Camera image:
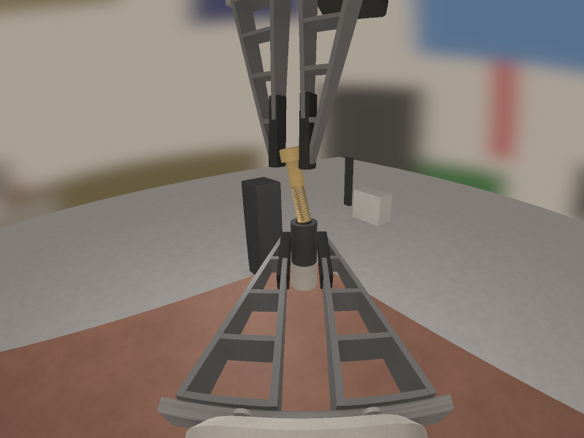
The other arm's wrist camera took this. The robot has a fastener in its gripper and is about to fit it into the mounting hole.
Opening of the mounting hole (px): [303, 221]
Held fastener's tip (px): [304, 221]
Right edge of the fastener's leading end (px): [311, 219]
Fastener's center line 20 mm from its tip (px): [297, 185]
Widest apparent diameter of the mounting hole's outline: 16 px
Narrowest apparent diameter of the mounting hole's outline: 6 px
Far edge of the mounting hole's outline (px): [303, 218]
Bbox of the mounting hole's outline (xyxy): [295, 218, 312, 224]
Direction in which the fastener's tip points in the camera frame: [0.19, 0.96, 0.22]
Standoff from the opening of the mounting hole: 1.1 mm
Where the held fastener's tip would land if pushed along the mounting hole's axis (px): [304, 223]
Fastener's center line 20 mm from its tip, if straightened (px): [304, 185]
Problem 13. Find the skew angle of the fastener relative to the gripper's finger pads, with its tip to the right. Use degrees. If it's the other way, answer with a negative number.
+11
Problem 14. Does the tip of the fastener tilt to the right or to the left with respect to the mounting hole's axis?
Right
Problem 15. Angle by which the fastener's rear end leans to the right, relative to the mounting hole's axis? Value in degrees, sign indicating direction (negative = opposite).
-10
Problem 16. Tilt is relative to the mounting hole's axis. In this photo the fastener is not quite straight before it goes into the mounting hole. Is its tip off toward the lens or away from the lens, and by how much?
Toward the lens, 6°
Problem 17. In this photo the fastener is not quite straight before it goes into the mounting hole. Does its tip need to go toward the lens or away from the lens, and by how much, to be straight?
Away from the lens, 6°
